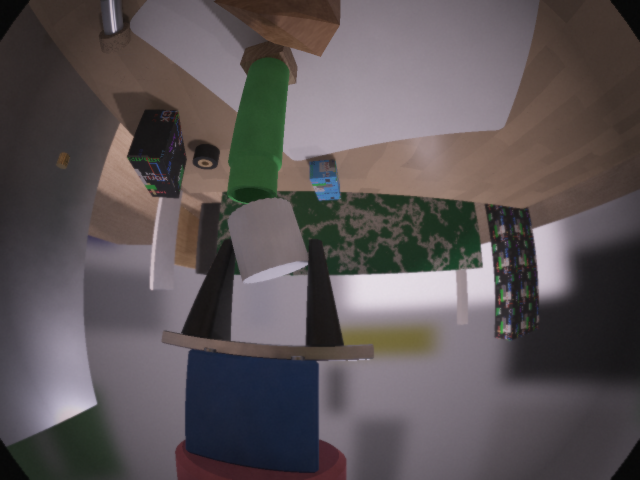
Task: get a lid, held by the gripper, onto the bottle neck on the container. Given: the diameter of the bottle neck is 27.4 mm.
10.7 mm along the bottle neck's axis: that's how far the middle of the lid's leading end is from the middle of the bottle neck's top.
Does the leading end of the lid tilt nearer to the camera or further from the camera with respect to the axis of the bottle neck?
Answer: further
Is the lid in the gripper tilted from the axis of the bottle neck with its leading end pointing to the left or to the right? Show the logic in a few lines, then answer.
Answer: Leading end at (259, 214)
30 mm back along its center line: (275, 269)
If it were straight, that would be at (257, 272)
The difference has a component of 17.6 px to the right
At about 2.01 px/mm, that's 17.6 / 2.01 = 8.8 mm
Its tail end leans asin(8.8 / 30) = 17° that way, so its leading end points to the left
Final answer: left
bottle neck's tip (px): (251, 196)
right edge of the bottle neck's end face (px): (275, 197)
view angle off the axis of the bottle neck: 68 degrees
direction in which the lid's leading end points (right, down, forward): [-0.33, -0.92, 0.22]
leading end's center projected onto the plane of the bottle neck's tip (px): (260, 195)
